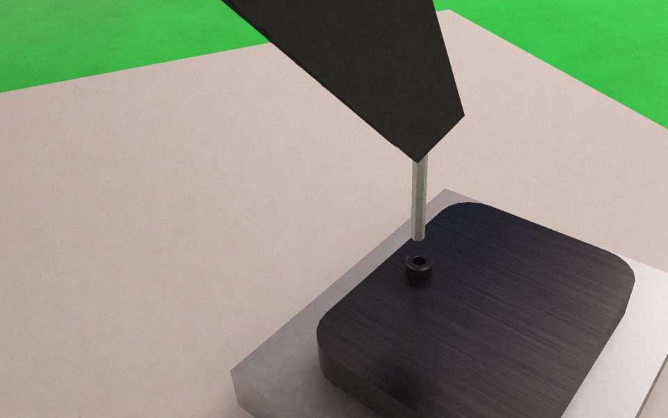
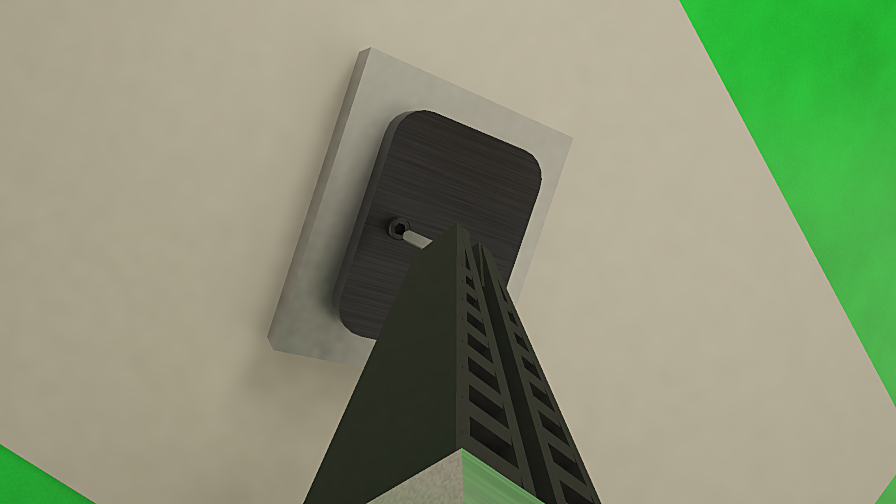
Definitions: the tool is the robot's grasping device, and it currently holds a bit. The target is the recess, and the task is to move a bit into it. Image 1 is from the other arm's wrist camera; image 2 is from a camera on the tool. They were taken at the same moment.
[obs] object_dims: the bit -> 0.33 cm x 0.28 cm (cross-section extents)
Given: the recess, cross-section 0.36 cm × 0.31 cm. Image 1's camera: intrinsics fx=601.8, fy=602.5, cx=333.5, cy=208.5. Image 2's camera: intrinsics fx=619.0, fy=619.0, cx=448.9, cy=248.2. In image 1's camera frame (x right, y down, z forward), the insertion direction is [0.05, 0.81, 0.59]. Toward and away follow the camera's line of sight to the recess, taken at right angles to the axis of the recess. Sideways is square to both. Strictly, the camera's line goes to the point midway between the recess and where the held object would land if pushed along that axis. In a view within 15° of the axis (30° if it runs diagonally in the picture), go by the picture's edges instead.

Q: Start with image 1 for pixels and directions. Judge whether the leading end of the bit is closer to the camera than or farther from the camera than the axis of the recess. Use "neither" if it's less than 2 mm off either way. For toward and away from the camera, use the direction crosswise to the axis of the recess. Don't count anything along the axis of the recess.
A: neither
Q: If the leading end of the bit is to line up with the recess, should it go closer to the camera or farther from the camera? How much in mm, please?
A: 0.5 mm farther
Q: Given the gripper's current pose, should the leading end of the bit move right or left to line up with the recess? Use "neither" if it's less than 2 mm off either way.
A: neither
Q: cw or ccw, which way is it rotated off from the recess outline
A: cw
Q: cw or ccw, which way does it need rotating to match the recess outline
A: ccw
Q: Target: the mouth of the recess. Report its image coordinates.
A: (419, 260)
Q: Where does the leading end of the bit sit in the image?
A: (417, 237)
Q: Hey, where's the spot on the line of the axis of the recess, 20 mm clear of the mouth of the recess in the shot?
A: (421, 192)
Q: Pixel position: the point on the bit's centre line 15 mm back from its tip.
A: (419, 184)
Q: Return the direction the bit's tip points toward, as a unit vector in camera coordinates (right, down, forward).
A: [0.06, 0.80, 0.59]
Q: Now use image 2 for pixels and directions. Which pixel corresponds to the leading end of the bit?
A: (407, 235)
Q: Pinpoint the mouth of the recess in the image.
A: (400, 229)
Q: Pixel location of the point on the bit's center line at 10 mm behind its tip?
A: (421, 242)
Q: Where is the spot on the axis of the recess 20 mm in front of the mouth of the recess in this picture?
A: (426, 240)
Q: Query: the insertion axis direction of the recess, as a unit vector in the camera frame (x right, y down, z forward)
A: [-0.41, -0.17, 0.90]
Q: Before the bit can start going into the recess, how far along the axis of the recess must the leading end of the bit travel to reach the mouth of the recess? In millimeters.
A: 7.5 mm
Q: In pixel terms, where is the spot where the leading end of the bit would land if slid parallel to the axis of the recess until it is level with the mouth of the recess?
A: (398, 231)
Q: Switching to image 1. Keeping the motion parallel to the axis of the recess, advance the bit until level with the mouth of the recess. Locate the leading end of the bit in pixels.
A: (416, 261)
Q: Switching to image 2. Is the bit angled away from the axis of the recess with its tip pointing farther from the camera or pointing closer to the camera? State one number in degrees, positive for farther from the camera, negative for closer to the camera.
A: 0.0
